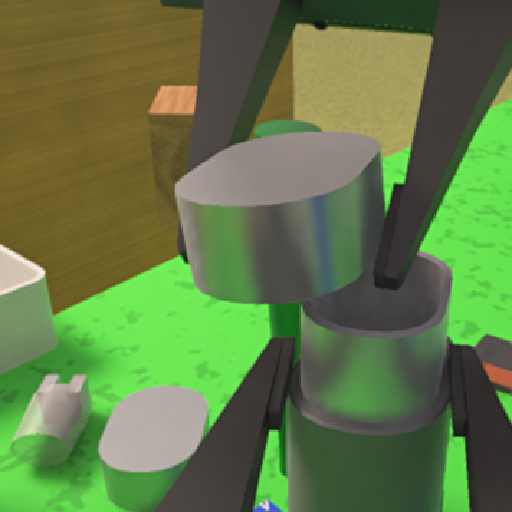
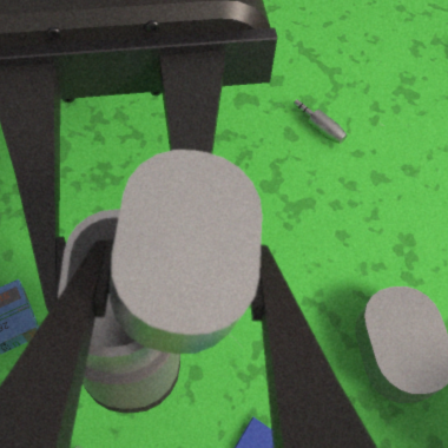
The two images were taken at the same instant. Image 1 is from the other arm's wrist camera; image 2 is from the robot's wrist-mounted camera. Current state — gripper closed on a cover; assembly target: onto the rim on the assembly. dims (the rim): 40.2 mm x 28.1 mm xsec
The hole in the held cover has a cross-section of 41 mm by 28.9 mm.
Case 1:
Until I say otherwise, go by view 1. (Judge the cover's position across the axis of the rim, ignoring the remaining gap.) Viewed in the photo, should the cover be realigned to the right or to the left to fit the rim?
Right

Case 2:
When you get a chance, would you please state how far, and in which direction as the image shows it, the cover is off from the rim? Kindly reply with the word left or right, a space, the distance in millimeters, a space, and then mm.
left 17 mm

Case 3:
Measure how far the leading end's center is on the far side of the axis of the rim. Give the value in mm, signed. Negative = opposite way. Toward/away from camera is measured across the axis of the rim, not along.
2

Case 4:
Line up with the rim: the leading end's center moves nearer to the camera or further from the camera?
Nearer

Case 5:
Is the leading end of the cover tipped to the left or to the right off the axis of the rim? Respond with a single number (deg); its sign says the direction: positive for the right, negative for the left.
7.2

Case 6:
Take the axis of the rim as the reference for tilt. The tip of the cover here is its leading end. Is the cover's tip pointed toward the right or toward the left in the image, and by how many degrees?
Toward the right, 7.2°

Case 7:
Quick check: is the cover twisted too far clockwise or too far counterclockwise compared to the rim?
clockwise

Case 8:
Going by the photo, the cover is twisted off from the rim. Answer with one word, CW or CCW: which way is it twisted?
CW

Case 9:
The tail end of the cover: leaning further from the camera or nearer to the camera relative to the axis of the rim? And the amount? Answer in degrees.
Further, 1.9 degrees

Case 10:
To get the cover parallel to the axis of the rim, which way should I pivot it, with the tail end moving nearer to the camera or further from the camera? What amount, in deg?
Nearer, 1.9 degrees

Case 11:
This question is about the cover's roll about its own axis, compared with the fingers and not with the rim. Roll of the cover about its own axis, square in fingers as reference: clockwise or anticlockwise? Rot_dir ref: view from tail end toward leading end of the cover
Clockwise
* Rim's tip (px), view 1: [380, 286]
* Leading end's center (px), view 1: [295, 251]
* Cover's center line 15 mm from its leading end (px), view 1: [285, 179]
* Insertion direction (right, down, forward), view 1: [-0.06, 0.90, 0.43]
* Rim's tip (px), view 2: [114, 278]
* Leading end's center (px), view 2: [180, 263]
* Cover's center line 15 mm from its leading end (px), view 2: [188, 240]
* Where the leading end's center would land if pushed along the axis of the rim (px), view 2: [180, 272]
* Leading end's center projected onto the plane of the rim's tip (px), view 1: [295, 280]
